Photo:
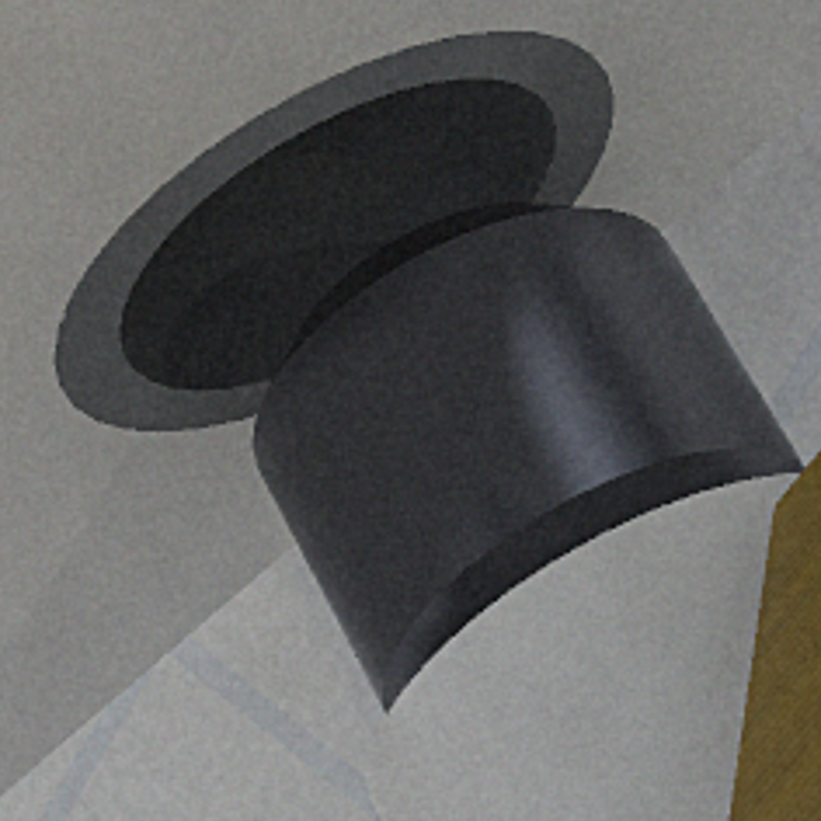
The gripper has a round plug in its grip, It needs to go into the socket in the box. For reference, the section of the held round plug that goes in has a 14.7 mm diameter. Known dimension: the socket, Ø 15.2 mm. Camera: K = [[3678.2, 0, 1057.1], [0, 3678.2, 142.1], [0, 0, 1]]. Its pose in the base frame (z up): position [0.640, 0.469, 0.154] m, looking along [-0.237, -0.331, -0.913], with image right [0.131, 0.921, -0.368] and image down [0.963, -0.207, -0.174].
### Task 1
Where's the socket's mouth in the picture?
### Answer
[343, 237]
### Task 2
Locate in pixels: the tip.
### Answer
[439, 308]
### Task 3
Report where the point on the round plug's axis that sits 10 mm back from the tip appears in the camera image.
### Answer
[578, 554]
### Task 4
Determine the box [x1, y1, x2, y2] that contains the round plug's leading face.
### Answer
[290, 202, 583, 411]
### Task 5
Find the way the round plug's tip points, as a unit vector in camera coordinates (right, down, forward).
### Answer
[-0.50, -0.74, 0.45]
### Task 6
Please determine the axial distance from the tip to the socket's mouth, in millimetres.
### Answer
2.1
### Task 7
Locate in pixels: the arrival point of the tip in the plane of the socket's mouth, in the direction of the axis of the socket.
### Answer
[408, 258]
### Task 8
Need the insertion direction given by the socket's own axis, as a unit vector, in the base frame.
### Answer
[-0.88, -0.47, 0.00]
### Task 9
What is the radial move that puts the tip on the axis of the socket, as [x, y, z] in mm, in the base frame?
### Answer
[-0.1, 0.1, 4.0]
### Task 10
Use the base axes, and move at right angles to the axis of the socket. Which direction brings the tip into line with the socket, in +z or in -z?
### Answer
+z
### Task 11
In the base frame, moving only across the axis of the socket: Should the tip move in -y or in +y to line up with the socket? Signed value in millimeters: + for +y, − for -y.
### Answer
+0.1
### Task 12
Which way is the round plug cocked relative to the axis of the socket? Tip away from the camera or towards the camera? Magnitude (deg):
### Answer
5 degrees away
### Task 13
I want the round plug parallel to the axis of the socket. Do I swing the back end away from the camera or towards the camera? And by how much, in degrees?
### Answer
5 degrees away
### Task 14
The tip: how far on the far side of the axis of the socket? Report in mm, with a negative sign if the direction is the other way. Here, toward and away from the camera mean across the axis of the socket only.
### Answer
+3.8
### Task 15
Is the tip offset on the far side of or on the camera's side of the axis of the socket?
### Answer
Far side
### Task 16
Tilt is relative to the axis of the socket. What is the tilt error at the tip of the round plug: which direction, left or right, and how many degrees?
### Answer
Right, 2°
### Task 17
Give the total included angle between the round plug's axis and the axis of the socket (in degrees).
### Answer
6
